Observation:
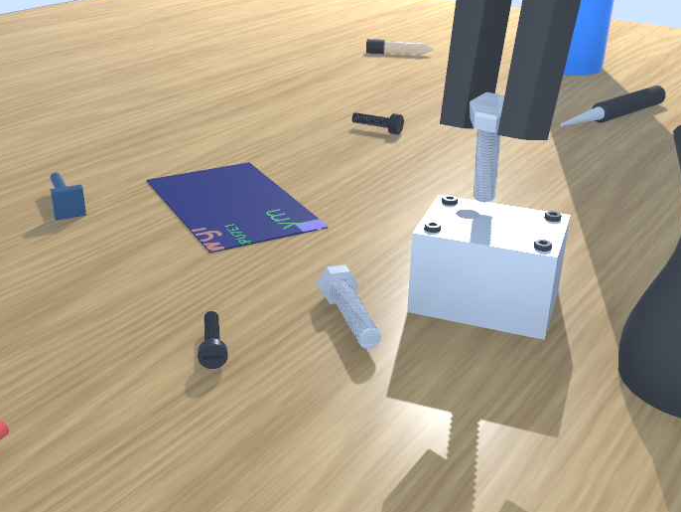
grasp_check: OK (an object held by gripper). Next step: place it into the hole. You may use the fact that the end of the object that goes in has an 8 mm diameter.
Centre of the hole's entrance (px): [467, 213]
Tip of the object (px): [484, 195]
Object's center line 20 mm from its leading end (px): [487, 153]
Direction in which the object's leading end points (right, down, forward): [0.10, 0.66, 0.74]
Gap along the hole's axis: 0.005 m
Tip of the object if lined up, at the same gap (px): [468, 202]
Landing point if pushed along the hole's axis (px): [483, 207]
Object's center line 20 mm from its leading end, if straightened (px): [490, 142]

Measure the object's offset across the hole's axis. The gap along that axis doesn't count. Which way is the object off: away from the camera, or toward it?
away

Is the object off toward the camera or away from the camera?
away from the camera

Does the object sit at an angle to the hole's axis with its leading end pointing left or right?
Right

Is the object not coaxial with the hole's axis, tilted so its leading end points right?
Yes

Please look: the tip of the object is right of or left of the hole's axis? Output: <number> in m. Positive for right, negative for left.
0.005

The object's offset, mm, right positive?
5 mm

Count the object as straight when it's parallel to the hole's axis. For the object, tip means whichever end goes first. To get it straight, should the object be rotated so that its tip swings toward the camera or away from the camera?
Toward the camera

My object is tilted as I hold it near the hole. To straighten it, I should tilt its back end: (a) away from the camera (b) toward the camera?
a
